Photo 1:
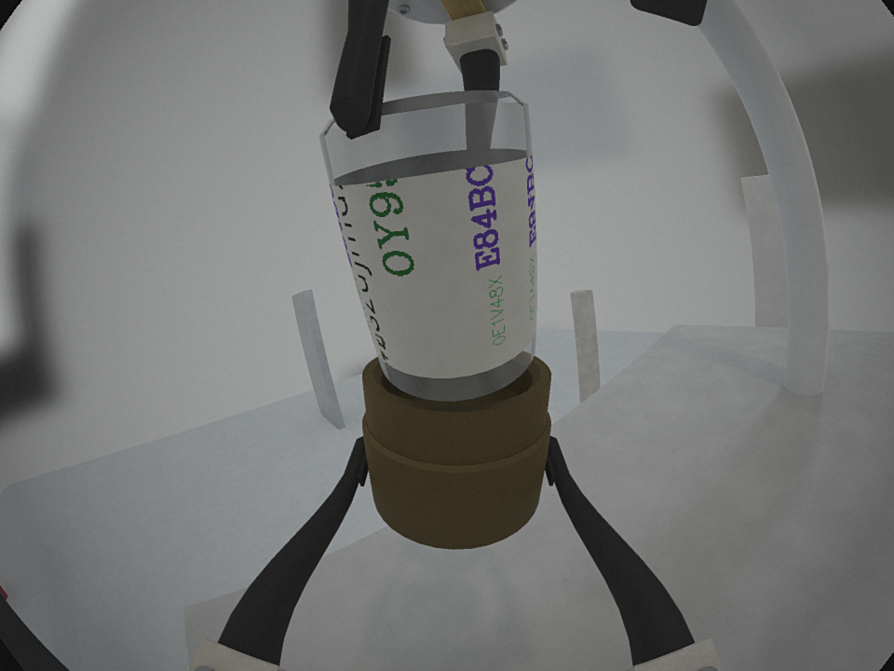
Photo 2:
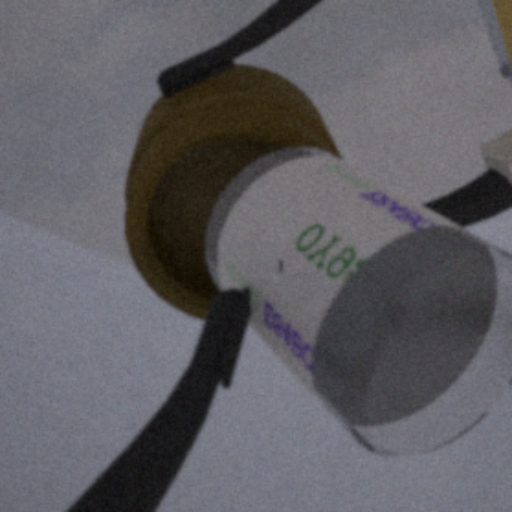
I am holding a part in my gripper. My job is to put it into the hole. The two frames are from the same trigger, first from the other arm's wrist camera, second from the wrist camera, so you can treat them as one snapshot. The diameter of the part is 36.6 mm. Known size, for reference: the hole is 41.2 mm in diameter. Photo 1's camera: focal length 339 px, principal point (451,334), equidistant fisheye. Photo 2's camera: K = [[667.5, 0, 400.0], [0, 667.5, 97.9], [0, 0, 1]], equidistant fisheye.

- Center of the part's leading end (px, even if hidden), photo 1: (457,350)
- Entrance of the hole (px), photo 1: (456,367)
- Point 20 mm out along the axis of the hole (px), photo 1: (456,293)
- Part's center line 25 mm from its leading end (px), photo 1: (443,251)
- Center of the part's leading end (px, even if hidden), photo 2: (284,229)
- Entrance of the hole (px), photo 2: (240,230)
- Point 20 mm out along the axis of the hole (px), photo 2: (246,278)
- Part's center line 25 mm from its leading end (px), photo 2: (350,283)
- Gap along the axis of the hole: 8.0 mm
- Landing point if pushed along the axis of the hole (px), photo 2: (280,212)
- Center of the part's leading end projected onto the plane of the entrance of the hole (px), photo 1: (457,381)

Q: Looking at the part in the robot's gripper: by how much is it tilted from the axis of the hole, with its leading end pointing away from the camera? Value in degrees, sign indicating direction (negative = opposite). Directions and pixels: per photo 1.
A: +20

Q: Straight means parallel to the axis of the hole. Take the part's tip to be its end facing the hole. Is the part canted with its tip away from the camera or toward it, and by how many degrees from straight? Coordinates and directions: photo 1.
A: Tip away from the camera, 20°

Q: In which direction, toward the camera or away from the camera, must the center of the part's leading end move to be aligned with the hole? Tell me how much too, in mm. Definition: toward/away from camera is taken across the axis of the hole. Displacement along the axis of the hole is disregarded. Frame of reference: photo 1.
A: 9.7 mm away

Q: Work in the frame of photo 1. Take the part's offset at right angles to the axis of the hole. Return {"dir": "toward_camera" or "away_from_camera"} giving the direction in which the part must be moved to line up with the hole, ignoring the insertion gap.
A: {"dir": "away_from_camera"}

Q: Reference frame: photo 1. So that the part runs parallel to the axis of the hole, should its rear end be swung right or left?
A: Right

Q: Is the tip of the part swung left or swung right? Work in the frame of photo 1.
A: It's swung right.
